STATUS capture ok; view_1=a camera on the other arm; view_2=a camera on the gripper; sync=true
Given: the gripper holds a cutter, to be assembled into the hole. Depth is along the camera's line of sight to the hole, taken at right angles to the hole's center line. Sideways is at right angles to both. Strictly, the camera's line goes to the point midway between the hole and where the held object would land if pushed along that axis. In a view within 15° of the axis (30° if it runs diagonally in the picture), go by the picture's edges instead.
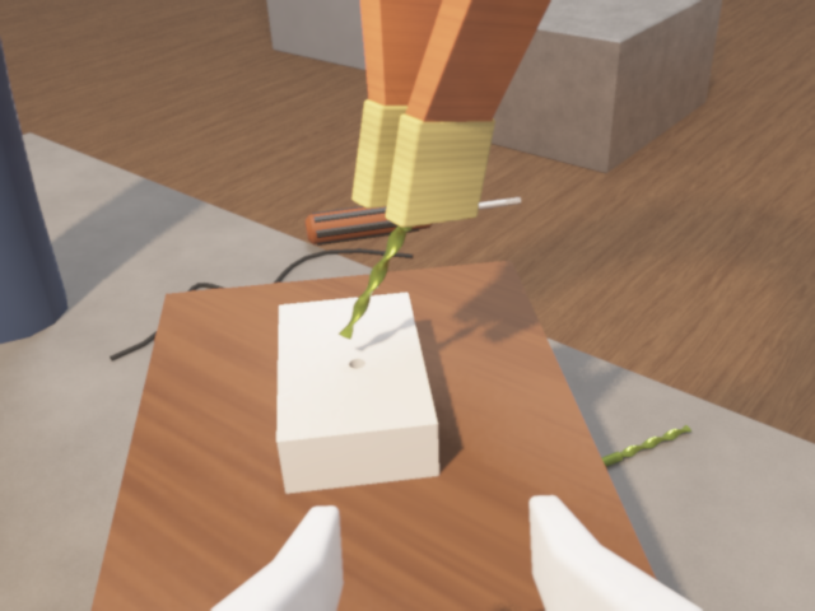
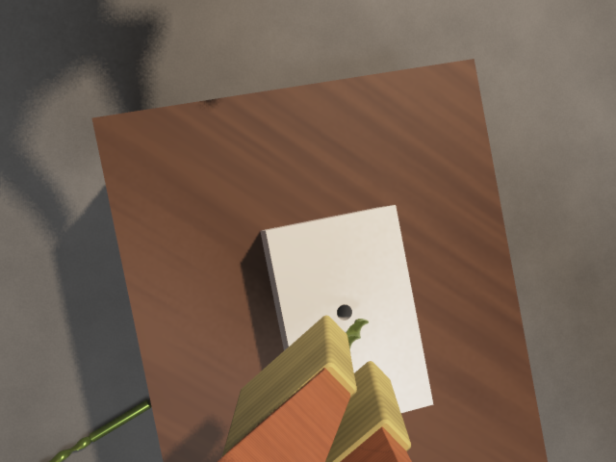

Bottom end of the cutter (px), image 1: (344, 336)
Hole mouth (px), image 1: (357, 363)
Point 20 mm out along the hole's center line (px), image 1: (351, 305)
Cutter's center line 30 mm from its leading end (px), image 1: (392, 247)
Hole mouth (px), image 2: (344, 312)
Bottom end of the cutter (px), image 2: (361, 321)
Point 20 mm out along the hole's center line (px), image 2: (361, 323)
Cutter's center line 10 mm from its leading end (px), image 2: (353, 335)
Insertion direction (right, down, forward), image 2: [-0.17, 0.00, 0.98]
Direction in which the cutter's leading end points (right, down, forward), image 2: [0.33, -0.24, 0.91]
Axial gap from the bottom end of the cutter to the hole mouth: 8.4 mm
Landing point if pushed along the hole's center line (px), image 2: (354, 317)
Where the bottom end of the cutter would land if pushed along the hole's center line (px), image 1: (346, 360)
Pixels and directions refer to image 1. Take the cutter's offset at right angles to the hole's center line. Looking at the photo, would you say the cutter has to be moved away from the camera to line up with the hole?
No
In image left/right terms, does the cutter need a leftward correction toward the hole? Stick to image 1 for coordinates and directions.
No
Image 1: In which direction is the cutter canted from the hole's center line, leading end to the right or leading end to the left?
Left
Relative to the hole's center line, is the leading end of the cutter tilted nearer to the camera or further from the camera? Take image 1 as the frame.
Nearer
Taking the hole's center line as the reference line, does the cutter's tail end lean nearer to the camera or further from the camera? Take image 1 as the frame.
Further
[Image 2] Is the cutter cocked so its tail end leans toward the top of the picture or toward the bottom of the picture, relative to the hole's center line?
Down
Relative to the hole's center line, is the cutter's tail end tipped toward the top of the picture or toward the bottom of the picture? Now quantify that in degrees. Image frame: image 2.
Down, 27.0°
